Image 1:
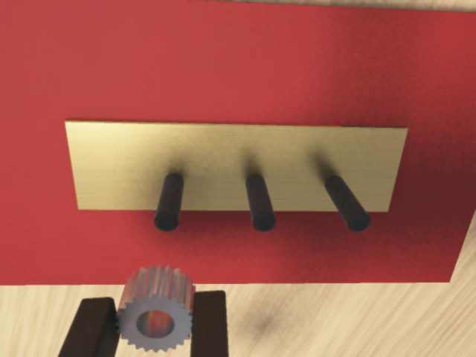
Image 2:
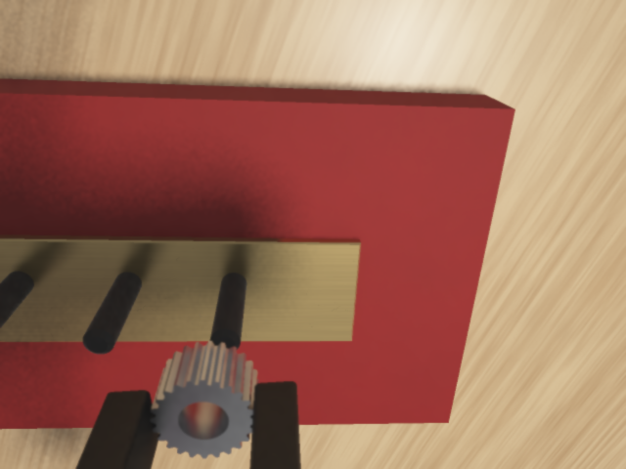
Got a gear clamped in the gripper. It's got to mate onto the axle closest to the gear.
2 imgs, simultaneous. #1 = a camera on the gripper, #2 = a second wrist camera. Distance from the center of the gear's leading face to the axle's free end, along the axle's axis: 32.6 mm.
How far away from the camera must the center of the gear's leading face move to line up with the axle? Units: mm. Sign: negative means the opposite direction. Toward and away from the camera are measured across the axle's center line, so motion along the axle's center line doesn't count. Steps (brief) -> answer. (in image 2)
Image 2: leading end at [210, 379], axle at [224, 344]
Image 1: leading end at [160, 292], axle at [165, 224]
Let g be the gap along the axis, d the offset away from image 2's camera, and s the offset to the right in image 2
s ≈ -2.8 mm
In image 2 it looks 10.7 mm out along the axis: 0.61 g + 0.79 d + 0.01 s = 10.7
In image 1 it looks 27.1 mm out along the axis: 0.53 g - 0.85 d + 0.03 s = 27.1
Solving: g = 32.6 mm, d = -11.6 mm
=> +11.6
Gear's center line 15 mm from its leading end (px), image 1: [155, 321]
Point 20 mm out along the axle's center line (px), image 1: [160, 249]
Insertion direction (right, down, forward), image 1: [-0.06, -0.44, 0.90]
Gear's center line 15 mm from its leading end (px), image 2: [204, 416]
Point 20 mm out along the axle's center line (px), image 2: [219, 382]
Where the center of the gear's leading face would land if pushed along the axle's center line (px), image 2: [221, 318]
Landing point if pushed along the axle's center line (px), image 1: [168, 245]
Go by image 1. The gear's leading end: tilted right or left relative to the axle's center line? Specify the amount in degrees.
0 deg
